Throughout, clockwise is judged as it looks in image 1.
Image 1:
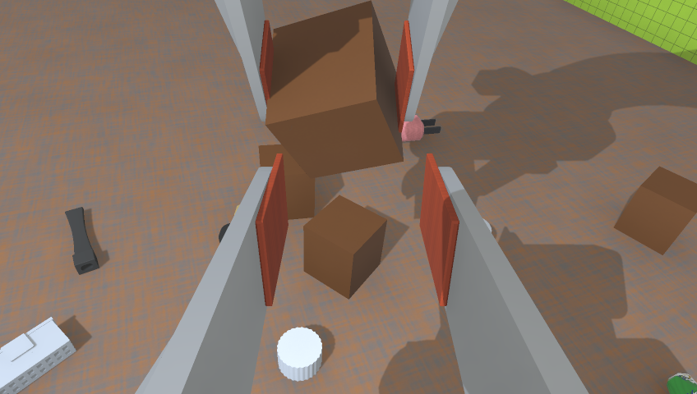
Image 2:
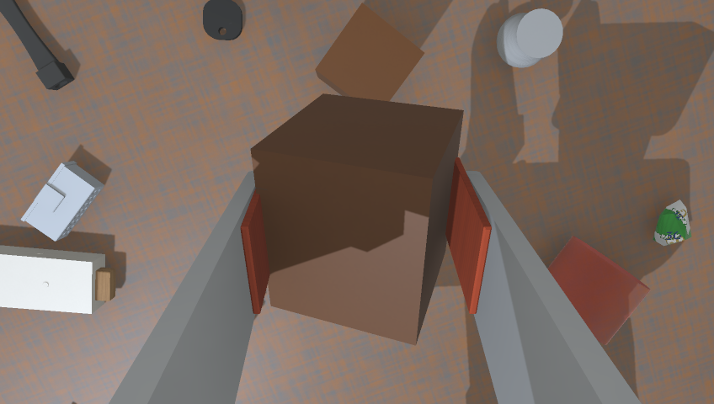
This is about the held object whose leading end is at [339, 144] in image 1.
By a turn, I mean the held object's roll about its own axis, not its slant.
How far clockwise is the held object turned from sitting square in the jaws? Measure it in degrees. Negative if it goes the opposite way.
-20
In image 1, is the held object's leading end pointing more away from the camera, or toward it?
toward
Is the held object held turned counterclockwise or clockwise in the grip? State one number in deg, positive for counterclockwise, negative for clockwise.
20
